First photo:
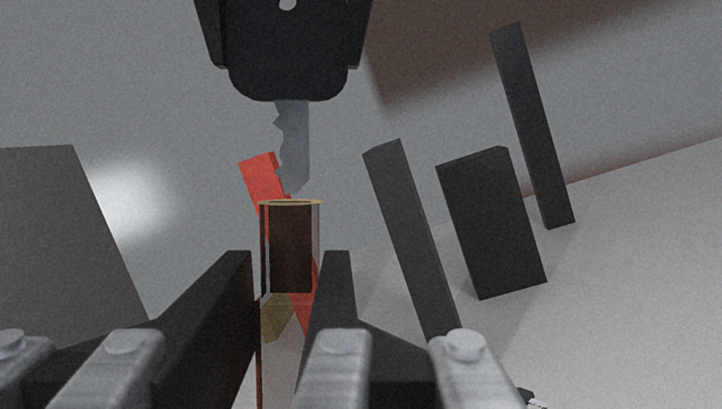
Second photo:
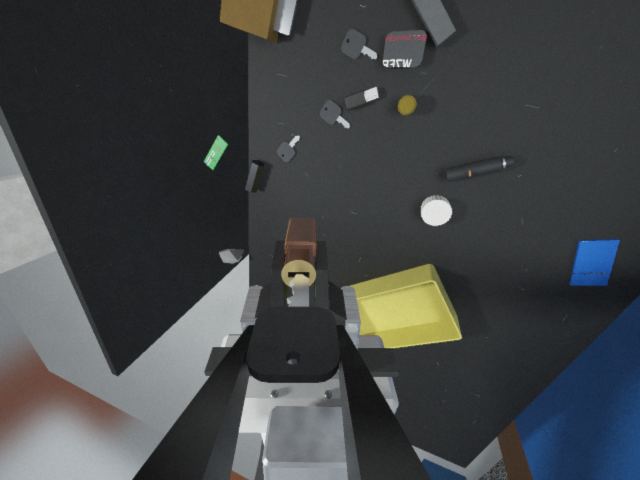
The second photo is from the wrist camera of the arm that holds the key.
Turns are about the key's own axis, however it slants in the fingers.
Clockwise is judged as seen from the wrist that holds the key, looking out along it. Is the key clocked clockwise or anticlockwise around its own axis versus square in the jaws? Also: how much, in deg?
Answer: 1° clockwise
